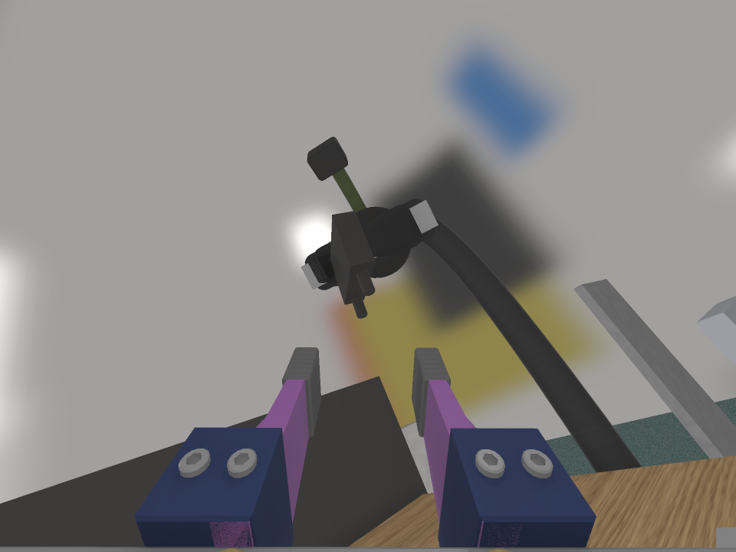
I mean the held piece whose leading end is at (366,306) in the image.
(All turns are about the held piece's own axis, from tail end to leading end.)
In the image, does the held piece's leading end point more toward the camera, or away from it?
toward

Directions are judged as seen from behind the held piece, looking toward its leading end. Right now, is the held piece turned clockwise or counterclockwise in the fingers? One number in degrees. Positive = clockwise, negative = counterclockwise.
-30

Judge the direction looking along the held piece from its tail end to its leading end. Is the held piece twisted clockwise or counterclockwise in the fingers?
counterclockwise

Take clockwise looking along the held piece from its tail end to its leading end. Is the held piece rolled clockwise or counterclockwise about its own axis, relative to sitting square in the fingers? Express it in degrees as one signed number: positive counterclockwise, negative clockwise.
+30
